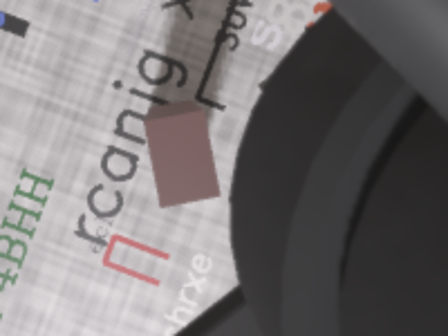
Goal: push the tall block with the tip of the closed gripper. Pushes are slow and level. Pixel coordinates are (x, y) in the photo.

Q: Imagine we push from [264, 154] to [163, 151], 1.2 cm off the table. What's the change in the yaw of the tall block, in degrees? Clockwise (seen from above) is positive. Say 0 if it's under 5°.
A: 60
